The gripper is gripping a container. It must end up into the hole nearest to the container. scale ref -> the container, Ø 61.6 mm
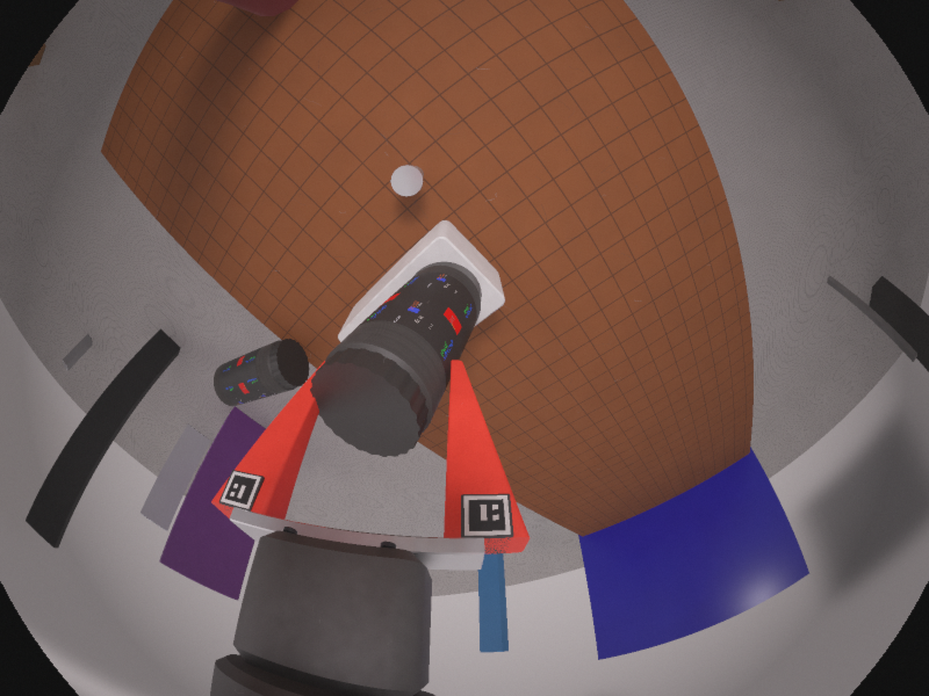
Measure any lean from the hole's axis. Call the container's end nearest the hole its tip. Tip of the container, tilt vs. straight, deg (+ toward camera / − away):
-4°

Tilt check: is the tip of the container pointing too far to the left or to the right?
right

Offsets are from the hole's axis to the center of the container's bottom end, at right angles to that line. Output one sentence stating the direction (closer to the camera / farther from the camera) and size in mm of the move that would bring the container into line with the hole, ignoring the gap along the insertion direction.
Move it 2.6 mm farther from the camera.

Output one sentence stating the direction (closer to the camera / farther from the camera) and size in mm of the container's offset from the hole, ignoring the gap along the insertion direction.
The container is 2.6 mm closer to the camera.
